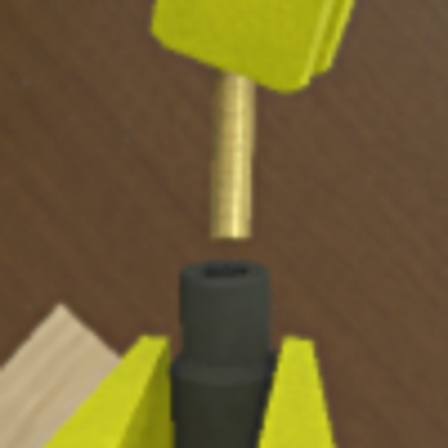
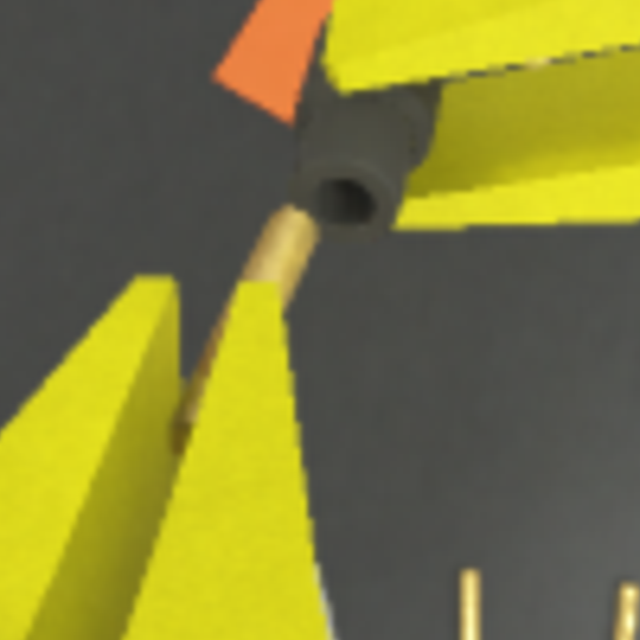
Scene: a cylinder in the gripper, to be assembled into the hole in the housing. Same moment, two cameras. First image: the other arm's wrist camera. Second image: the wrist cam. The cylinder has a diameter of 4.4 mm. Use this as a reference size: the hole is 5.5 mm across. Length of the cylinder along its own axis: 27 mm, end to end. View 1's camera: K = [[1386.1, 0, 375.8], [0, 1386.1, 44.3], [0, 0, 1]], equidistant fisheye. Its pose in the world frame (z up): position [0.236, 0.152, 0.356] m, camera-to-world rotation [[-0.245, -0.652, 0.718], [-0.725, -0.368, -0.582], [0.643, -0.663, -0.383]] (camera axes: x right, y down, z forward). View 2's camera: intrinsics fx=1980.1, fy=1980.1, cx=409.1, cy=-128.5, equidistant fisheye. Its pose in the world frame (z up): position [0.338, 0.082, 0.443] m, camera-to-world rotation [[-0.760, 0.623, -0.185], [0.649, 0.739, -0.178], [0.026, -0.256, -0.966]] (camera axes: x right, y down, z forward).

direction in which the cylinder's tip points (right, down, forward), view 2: [0.25, -0.47, 0.85]
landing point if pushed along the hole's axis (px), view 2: [300, 207]
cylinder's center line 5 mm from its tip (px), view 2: [277, 263]
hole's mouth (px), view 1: [223, 270]
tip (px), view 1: [229, 238]
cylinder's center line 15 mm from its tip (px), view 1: [233, 101]
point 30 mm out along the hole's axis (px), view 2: [278, 458]
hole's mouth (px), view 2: [343, 204]
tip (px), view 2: [294, 226]
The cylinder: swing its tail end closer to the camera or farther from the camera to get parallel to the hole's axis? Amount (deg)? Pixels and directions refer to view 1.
closer, 5.7 deg
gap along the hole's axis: 2.6 mm
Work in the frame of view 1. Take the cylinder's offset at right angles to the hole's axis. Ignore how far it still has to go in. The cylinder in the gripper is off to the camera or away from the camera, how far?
Away from the camera, 3.8 mm.
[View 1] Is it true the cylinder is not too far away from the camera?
No
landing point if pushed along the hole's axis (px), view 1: [229, 261]
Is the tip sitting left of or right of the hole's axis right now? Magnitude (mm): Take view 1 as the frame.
right, 0.7 mm
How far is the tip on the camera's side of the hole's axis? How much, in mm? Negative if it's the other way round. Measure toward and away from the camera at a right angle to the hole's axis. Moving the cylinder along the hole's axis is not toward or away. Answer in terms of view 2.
-1.6
